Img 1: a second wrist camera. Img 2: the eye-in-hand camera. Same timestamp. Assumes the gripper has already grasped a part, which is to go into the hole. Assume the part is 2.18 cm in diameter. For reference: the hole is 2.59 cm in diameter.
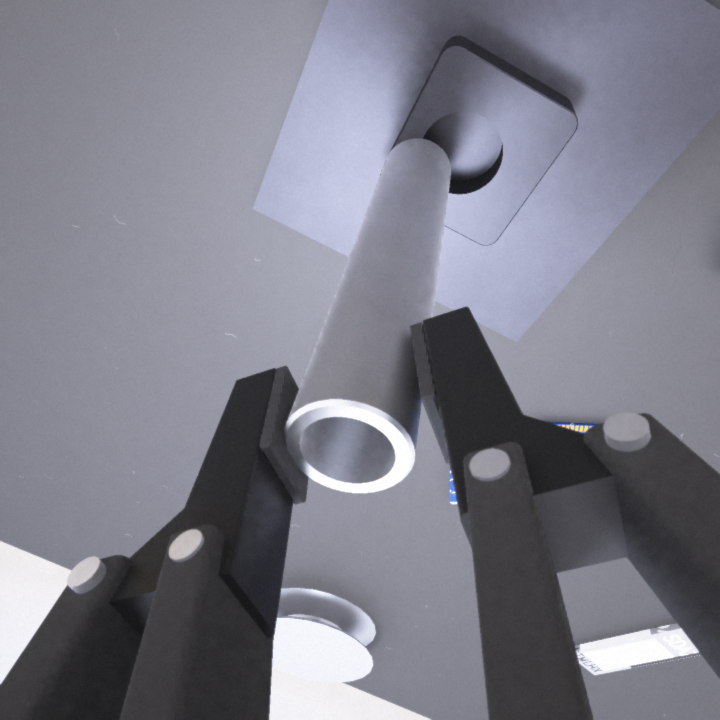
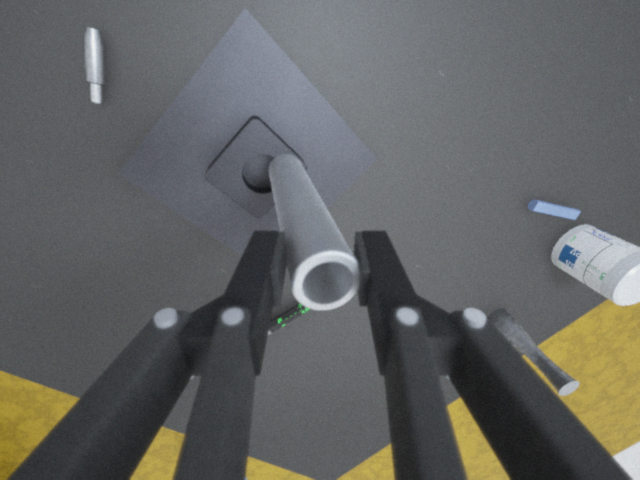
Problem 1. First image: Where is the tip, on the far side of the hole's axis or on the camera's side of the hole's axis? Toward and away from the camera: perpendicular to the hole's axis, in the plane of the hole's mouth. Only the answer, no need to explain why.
Far side
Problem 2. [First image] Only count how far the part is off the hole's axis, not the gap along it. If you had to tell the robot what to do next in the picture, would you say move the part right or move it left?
I'd say move it right.
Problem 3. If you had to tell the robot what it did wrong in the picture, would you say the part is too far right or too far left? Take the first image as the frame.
I'd say it's too far left.
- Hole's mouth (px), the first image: [460, 154]
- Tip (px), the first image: [417, 172]
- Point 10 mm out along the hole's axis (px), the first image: [459, 166]
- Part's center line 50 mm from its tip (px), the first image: [399, 245]
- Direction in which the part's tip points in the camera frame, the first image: [0.17, -0.62, 0.76]
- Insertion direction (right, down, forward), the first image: [0.17, -0.62, 0.76]
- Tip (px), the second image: [285, 170]
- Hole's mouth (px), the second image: [262, 174]
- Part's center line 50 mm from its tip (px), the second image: [296, 198]
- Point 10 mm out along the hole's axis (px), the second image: [263, 179]
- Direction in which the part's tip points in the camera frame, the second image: [-0.20, -0.47, 0.86]
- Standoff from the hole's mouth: 0.2 mm
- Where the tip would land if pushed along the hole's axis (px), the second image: [285, 170]
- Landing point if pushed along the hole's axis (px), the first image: [417, 172]
